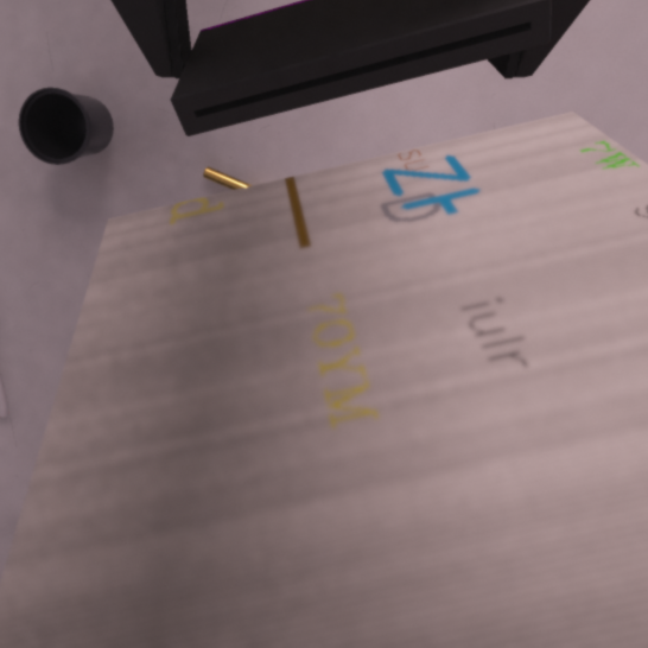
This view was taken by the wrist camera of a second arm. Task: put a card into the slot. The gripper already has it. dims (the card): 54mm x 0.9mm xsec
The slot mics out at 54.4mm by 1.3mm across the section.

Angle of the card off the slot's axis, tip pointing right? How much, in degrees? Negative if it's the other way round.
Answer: -7

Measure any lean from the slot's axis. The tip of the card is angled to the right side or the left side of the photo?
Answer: It is angled to the left side.

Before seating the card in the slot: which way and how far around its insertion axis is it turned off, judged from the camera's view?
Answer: clockwise 4°

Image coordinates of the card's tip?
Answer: (339, 168)

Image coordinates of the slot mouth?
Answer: (354, 72)

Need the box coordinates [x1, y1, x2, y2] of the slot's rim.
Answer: [199, 23, 523, 116]

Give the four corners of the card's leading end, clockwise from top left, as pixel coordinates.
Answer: (120, 215), (559, 113), (558, 121), (123, 221)

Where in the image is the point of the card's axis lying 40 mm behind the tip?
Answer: (491, 548)

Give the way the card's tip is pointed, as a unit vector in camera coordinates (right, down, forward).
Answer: [-0.12, -0.57, 0.81]

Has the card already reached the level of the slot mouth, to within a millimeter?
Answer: no

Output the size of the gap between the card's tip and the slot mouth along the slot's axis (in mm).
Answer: 29 mm

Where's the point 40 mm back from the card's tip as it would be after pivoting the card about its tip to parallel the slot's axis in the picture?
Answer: (402, 564)

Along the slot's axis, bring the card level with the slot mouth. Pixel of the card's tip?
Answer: (323, 73)

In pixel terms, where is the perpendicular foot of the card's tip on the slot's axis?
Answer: (381, 167)
